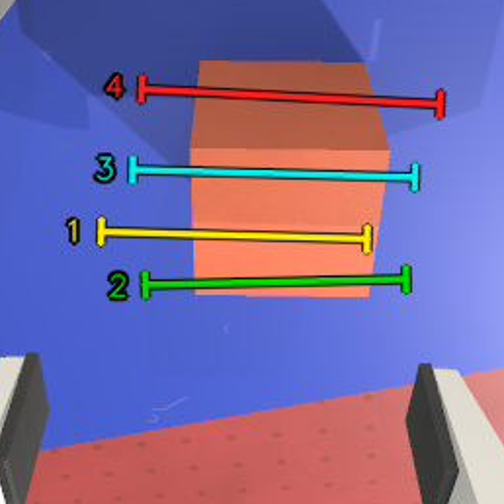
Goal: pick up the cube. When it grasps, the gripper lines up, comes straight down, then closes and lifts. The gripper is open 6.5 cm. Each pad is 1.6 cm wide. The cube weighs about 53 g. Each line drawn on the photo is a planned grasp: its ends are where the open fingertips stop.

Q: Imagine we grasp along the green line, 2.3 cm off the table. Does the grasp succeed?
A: No.
